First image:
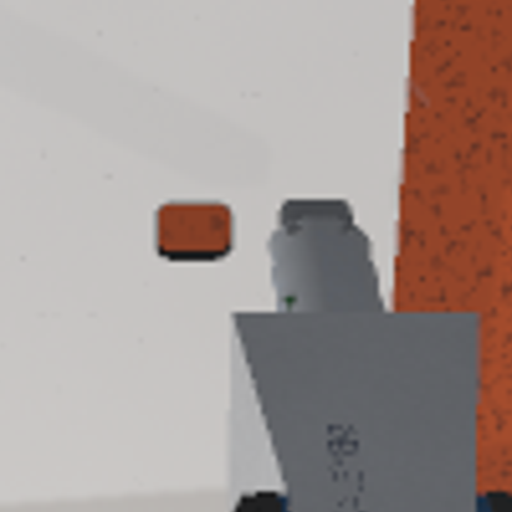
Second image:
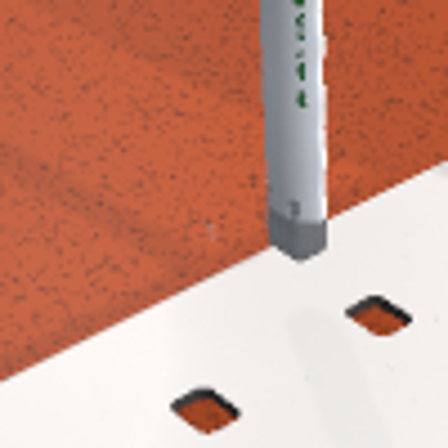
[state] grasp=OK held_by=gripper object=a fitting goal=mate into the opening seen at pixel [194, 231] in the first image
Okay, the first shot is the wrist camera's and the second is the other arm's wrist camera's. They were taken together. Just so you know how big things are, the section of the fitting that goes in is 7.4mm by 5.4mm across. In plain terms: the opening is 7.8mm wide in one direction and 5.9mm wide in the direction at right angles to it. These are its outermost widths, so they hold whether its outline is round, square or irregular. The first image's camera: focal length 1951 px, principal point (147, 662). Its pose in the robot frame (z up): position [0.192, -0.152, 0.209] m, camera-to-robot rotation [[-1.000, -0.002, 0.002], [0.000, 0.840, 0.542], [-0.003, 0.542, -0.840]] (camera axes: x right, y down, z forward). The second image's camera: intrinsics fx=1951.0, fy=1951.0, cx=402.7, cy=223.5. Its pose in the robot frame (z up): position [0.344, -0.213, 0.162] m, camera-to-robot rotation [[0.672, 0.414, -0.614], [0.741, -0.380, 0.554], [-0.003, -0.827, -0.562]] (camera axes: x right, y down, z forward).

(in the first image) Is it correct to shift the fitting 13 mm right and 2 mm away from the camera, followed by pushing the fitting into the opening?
No. That move goes the wrong way. Move the fitting 13 mm left and 2 mm away from the camera. Then slide it straight in.
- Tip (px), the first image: (314, 222)
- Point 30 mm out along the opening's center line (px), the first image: (199, 343)
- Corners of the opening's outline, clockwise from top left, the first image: (157, 205), (230, 205), (229, 257), (157, 257)
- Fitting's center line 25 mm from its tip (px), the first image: (331, 319)
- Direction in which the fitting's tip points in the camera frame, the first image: [0.01, -0.55, 0.83]
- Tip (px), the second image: (297, 245)
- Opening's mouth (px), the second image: (378, 315)
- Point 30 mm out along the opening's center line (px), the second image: (376, 122)
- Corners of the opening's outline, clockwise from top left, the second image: (342, 311), (375, 294), (415, 319), (382, 338)
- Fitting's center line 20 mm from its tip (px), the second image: (293, 116)
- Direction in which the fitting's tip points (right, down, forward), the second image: [-0.01, 0.83, 0.56]
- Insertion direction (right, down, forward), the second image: [0.00, 0.83, 0.56]
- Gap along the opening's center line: 7 mm
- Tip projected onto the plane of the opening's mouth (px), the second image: (299, 285)
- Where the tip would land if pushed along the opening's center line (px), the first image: (310, 200)
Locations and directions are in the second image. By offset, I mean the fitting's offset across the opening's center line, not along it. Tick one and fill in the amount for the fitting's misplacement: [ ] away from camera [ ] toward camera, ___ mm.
Away from camera, 7 mm
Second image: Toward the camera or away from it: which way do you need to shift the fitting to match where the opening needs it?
Toward
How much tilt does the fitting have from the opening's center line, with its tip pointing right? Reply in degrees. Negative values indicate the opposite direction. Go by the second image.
-1
